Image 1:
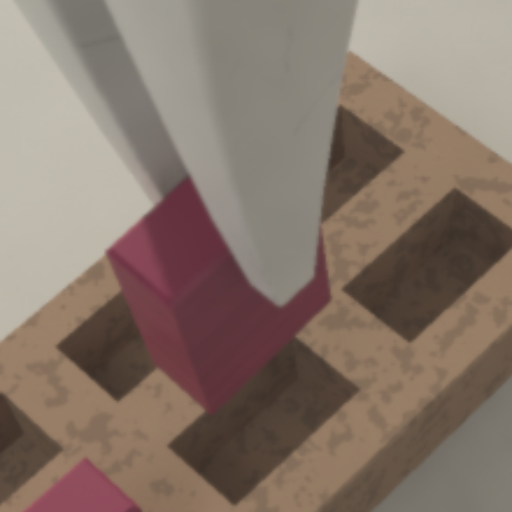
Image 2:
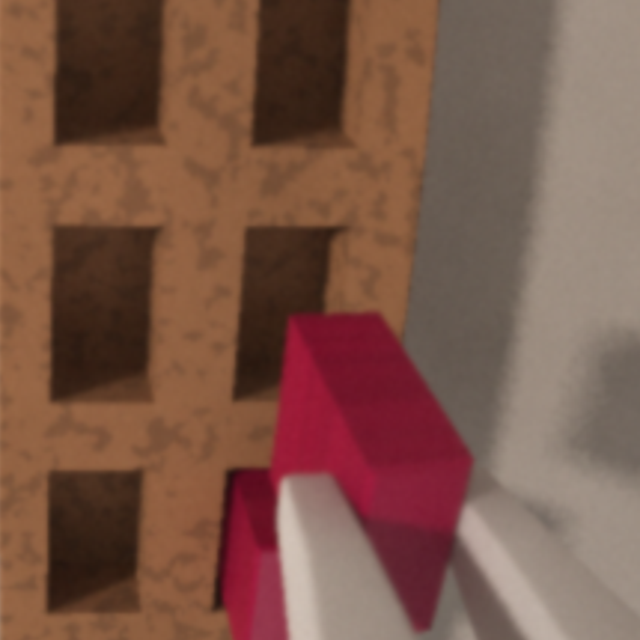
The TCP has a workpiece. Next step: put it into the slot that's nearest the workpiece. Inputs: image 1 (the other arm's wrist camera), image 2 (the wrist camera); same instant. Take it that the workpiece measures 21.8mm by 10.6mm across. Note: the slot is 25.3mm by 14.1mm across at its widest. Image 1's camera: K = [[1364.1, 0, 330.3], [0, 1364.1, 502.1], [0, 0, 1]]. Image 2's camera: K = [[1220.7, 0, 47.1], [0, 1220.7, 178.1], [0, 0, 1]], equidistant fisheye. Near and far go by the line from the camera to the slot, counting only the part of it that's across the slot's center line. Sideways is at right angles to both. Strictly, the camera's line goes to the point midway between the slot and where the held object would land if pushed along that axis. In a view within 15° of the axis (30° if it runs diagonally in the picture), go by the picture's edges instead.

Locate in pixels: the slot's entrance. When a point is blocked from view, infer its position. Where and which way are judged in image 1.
[264, 417]

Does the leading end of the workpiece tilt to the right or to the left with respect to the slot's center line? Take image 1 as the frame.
right

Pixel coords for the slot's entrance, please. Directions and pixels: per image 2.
[291, 316]

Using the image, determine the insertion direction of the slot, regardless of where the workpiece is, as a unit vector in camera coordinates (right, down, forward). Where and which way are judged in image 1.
[0.06, 0.42, 0.90]

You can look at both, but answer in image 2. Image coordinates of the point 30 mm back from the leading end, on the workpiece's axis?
[403, 558]

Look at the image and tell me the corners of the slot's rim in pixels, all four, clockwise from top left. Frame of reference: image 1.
[166, 445], [291, 333], [360, 389], [234, 506]

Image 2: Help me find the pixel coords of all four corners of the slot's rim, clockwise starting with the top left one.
[245, 226], [352, 226], [332, 400], [231, 402]

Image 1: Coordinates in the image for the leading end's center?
[244, 334]

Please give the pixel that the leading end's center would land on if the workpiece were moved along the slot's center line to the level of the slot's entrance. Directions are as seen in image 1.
[260, 414]

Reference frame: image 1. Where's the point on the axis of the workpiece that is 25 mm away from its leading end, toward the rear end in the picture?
[216, 235]

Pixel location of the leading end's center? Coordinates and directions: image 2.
[321, 393]

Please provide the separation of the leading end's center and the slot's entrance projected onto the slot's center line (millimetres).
21 mm

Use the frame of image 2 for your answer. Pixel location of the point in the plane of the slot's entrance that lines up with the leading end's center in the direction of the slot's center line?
[286, 316]

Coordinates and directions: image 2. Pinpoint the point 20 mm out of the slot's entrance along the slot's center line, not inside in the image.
[324, 387]

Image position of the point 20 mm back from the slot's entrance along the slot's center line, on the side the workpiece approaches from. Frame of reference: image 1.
[248, 343]

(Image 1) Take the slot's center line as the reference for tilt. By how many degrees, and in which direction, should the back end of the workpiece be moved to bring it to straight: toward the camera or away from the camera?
6°, away from the camera

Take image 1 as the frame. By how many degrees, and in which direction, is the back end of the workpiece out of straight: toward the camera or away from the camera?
6°, toward the camera

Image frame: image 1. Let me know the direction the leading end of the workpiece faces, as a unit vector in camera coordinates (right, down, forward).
[0.06, 0.33, 0.94]

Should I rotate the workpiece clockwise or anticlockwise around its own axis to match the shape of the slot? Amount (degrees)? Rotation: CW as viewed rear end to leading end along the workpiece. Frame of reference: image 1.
0 degrees

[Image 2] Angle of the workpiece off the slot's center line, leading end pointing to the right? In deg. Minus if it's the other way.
-1
